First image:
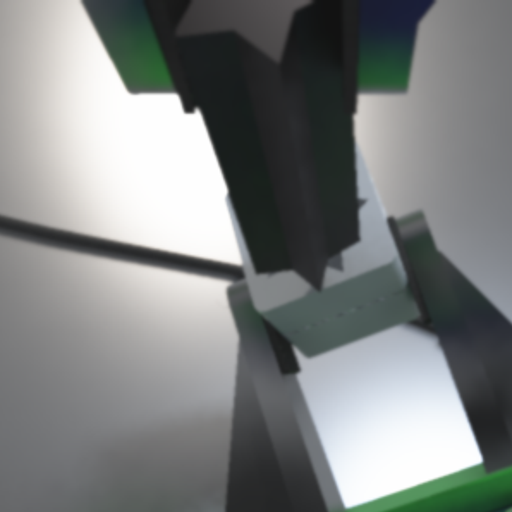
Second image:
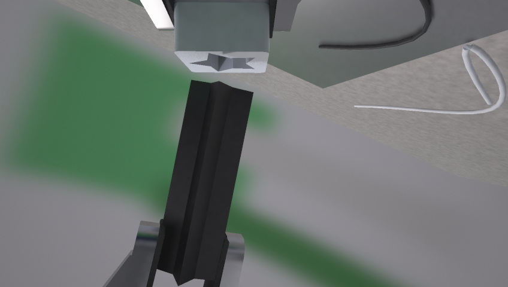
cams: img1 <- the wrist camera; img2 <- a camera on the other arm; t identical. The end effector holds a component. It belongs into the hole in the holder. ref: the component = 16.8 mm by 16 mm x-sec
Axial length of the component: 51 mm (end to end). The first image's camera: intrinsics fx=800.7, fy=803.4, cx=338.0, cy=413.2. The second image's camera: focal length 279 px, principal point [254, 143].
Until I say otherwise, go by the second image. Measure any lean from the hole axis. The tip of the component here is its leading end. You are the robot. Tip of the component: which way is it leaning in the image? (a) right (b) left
a
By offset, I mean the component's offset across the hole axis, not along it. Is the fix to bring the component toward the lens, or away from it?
Away from the lens, 7.5 mm.
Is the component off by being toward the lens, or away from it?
Toward the lens, 7.5 mm.
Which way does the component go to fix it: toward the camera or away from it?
Away from the camera, 7.5 mm.
